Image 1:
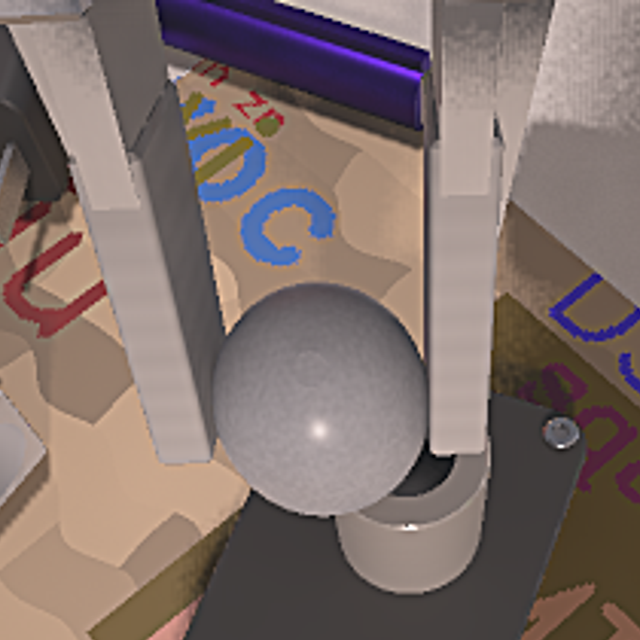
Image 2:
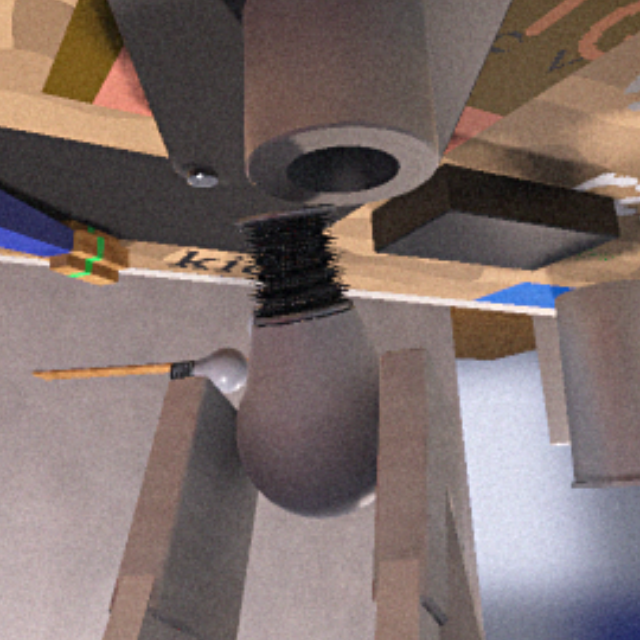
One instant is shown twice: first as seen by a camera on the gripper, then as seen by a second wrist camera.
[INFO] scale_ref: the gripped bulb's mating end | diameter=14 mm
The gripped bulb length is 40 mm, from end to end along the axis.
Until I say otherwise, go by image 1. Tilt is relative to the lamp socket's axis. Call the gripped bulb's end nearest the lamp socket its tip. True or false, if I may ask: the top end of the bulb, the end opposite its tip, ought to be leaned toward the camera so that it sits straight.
False
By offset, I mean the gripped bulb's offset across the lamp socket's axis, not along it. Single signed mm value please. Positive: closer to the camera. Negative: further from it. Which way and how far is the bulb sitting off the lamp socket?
2.4
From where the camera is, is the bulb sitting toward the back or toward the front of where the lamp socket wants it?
front
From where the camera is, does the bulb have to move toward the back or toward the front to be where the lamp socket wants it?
back
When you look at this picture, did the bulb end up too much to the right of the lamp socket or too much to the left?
left
